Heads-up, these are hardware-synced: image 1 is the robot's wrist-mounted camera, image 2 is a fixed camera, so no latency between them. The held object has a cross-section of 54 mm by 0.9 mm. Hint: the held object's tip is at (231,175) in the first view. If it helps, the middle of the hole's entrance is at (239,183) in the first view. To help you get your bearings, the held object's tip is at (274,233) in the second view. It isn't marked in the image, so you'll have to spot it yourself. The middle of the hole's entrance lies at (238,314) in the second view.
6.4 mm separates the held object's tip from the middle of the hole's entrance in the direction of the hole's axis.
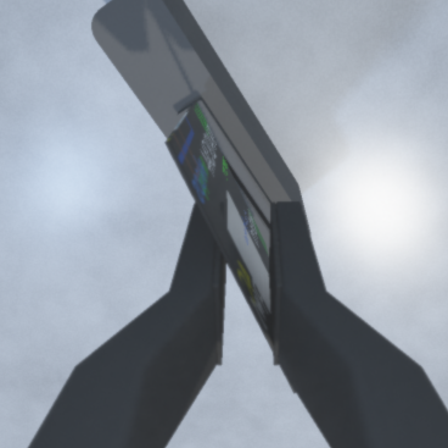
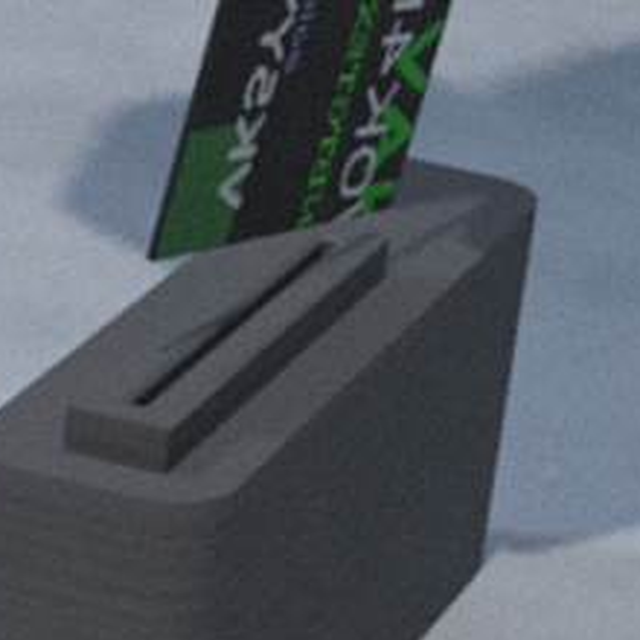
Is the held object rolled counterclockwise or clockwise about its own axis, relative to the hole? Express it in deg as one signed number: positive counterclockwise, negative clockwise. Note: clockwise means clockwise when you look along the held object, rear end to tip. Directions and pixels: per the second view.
-7
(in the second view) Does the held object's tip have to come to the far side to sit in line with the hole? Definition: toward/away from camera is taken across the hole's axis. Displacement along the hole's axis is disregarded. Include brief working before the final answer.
The second view: tip at (274,233), hole at (238,314)
The first view: tip at (231,175), hole at (239,183)
Let g be the gap along the axis, d the offset away from the second view's camera, and s the offset to the right in the second view
s ≈ 2.4 mm
In the second view it looks 8.0 mm out along the axis: 0.94 g + 0.34 d = 8.0
In the first view it looks -2.8 mm across the axis (right is positive): -0.75 d + 0.66 s = -2.8
Solving: g = 6.4 mm, d = 5.8 mm
So: no
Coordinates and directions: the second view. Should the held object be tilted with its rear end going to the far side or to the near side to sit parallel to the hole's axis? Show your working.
If it were straight, the held object would be seen about 71° from end-on
It's seen about 77° from end-on
Its rear end leans 77 - 71 = 6° to the far side, so its tip points to the near side
So: near side
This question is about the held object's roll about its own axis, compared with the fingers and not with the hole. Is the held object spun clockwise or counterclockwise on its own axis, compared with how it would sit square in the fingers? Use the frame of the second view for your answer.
counterclockwise
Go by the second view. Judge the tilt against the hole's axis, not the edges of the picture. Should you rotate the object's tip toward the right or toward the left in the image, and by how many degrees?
Toward the right, 9°
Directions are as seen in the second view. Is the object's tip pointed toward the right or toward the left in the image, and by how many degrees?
Toward the left, 9°
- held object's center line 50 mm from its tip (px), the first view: (233,219)
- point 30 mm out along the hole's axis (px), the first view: (240,223)
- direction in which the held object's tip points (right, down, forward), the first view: [-0.02, -0.31, 0.95]
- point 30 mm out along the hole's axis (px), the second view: (277,3)
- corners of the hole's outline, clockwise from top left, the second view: (129,398), (321,237), (336,240), (145,402)
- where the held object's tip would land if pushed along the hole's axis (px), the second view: (266,297)
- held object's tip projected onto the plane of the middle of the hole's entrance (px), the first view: (231,168)
